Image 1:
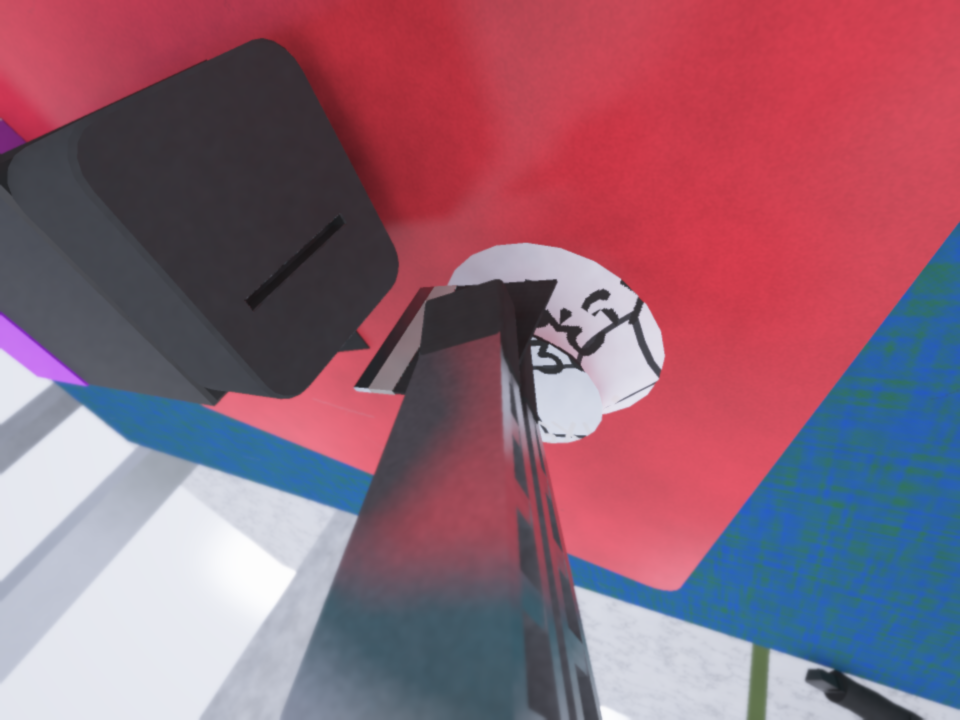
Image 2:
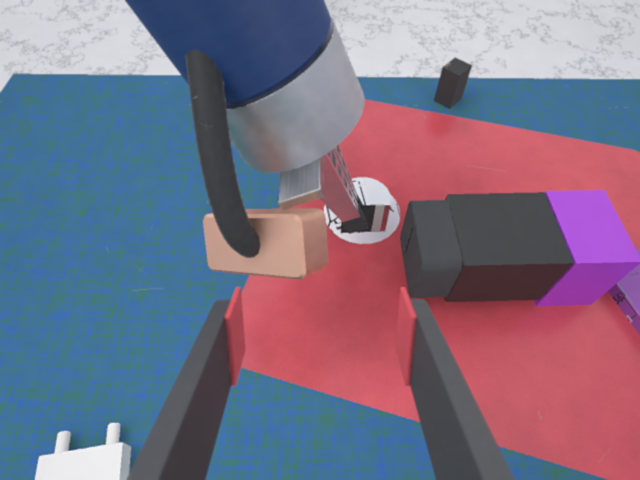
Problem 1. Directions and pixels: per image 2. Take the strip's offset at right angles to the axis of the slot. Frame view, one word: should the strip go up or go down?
down
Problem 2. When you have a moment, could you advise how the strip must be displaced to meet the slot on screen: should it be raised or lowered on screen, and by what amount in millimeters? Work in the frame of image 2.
Lowered, 16 mm
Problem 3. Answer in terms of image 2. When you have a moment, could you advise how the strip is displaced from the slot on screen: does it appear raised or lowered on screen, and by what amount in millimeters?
Raised, 16 mm
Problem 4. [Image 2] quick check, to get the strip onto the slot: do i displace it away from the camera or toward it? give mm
toward the camera, 11 mm
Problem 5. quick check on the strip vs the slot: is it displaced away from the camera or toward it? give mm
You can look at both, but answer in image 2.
away from the camera, 11 mm
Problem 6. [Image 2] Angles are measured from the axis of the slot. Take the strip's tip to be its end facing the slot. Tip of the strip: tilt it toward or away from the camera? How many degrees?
Toward, 2.6°
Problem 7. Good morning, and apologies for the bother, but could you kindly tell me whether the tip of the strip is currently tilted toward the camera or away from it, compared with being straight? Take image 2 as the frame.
Away
